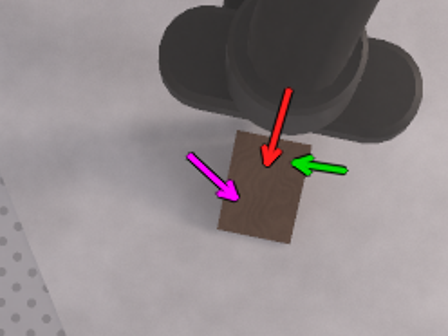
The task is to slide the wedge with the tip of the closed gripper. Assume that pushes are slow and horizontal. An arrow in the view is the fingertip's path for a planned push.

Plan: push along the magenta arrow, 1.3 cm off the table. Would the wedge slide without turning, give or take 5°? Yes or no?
No
